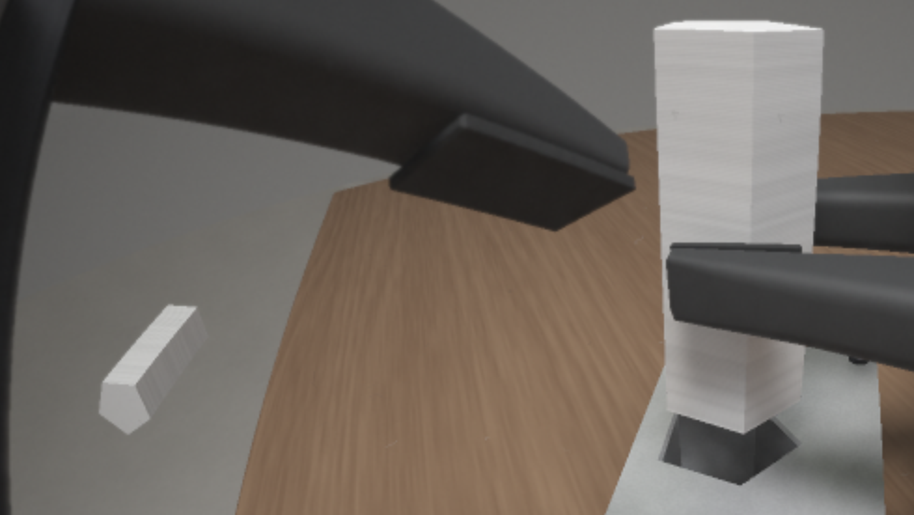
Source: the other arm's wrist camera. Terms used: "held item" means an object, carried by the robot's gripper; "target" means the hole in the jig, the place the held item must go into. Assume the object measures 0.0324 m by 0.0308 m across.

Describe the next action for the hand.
Move the object 1.1 mm left. Then slide it straight in.
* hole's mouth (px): (726, 437)
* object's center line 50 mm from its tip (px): (734, 195)
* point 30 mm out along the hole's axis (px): (725, 334)
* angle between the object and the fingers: 87°
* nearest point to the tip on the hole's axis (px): (726, 393)
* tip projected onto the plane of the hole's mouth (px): (731, 438)
